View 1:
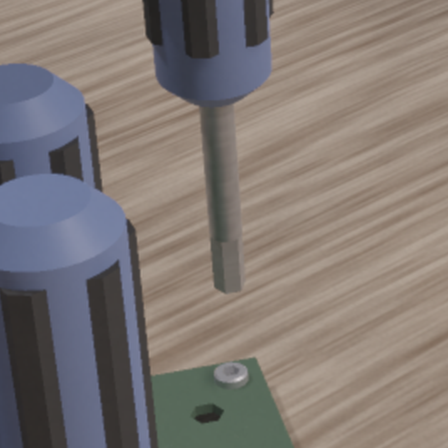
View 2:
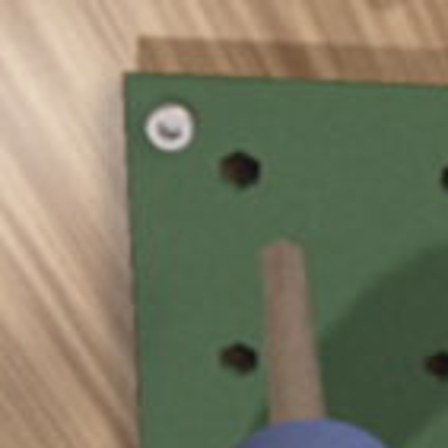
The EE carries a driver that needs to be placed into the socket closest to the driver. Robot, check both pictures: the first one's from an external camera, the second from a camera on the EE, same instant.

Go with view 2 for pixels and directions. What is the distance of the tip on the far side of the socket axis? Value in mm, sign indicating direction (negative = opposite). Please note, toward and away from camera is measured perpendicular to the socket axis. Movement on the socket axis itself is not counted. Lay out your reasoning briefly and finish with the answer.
View 2: tip at (280, 257), socket at (239, 171)
View 1: tip at (229, 285), socket at (207, 413)
Let g be the gap along the axis, d the offset away from view 2's camera, and s the offset to the right in view 2
s ≈ 5.6 mm
In view 2 it looks 8.1 mm out along the axis: 0.46 g + 0.89 d - 0.03 s = 8.1
In view 1 it looks 18.7 mm out along the axis: 0.81 g - 0.04 d - 0.59 s = 18.7
Solving: g = 26.9 mm, d = -4.6 mm
Answer: -4.6
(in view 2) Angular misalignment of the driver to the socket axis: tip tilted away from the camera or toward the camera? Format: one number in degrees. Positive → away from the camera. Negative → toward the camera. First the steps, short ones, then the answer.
Tip at (280, 257)
30 mm back along its center line: (300, 437)
If it were straight, that would be at (266, 432)
The difference has a component of 2.9 px away from the camera
At about 9.2 px/mm, that's 2.9 / 9.2 = 0.3 mm
Its tail end leans asin(0.3 / 30) = 1° that way, so its tip points toward the camera
Answer: -1
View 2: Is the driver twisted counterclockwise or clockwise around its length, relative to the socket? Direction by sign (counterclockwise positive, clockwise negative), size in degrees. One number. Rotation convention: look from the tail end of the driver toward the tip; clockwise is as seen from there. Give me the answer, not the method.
+2
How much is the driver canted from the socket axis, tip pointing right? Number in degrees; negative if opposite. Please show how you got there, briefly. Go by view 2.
Tip at (280, 257)
30 mm back along its center line: (300, 437)
If it were straight, that would be at (266, 432)
The difference has a component of 34.0 px right
At about 11.5 px/mm, that's 34.0 / 11.5 = 3.0 mm
Its tail end leans asin(3.0 / 30) = 6° that way, so its tip points left
Answer: -6
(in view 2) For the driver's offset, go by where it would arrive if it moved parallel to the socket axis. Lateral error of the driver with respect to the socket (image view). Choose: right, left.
Right
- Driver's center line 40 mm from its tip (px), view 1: (212, 55)
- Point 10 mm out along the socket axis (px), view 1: (202, 362)
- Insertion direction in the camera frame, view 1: [0.06, 0.86, 0.50]
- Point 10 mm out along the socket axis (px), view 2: (233, 211)
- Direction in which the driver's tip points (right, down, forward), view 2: [-0.08, -0.61, 0.79]
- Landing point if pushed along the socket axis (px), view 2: (290, 141)
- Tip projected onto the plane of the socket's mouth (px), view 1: (240, 430)
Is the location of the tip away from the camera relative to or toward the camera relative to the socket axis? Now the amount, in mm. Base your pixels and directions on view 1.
Toward, 5.2 mm
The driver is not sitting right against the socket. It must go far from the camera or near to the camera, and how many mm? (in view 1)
Far from the camera, by 5.2 mm.
